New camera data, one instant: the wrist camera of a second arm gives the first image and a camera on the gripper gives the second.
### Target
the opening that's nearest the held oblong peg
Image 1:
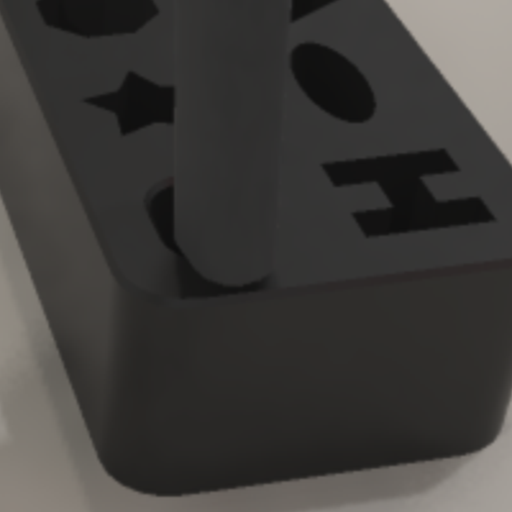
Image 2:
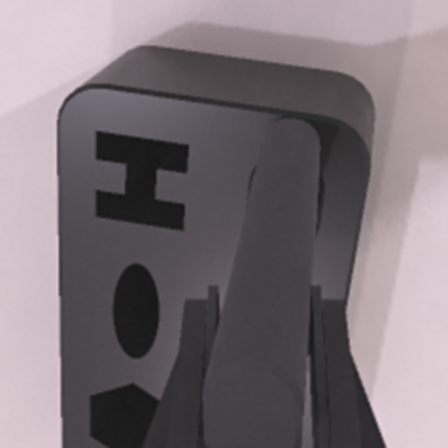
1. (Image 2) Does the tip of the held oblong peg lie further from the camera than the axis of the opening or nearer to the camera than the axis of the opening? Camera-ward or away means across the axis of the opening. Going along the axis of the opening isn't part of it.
nearer
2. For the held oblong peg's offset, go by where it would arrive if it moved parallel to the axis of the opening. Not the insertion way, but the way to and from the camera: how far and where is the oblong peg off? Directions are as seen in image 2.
11 mm too close to the camera
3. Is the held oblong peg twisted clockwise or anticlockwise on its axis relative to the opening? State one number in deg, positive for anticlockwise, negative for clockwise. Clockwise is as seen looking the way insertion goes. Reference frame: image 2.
6
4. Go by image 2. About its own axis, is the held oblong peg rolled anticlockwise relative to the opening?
yes
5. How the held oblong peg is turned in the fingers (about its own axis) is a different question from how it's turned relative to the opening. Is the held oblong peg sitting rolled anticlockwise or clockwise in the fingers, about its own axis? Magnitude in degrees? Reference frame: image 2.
0°
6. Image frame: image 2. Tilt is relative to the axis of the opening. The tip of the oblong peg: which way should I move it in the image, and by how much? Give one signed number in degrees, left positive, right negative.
-4°
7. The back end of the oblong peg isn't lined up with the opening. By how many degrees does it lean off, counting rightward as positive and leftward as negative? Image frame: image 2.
+4°
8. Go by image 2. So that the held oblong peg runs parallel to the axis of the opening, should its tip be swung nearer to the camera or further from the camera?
further
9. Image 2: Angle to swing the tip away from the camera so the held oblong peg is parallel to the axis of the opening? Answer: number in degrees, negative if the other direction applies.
2
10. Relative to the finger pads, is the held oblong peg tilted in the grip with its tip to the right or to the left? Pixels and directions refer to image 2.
right
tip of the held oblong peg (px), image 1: [224, 252]
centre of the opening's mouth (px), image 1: [205, 216]
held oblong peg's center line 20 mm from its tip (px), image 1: [228, 137]
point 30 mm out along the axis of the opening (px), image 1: [224, 43]
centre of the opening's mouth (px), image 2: [284, 204]
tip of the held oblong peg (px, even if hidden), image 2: [290, 160]
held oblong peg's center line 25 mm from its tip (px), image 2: [283, 211]
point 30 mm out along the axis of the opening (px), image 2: [265, 264]
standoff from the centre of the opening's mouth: 0.001 m
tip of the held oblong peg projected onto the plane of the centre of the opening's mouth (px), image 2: [291, 159]
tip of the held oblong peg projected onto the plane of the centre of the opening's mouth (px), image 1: [223, 256]
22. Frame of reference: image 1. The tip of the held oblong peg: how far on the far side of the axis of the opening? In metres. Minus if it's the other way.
-0.010
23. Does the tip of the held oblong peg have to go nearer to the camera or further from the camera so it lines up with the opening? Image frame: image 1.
further
